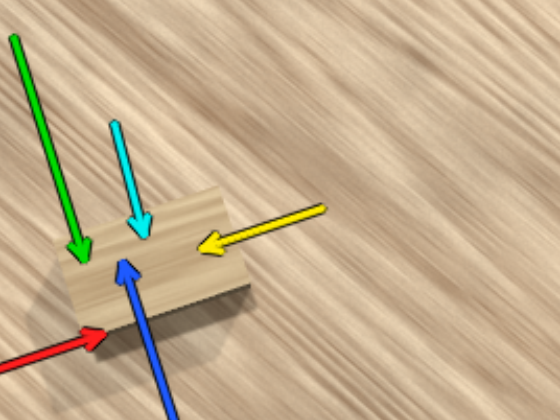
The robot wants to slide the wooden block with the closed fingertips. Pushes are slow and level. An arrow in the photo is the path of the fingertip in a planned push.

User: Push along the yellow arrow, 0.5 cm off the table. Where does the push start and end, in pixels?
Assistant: From (322, 208) to (202, 248)

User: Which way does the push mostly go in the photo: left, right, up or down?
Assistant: left

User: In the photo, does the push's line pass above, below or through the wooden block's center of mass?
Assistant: Through it

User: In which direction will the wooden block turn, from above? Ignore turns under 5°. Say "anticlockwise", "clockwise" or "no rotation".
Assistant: no rotation
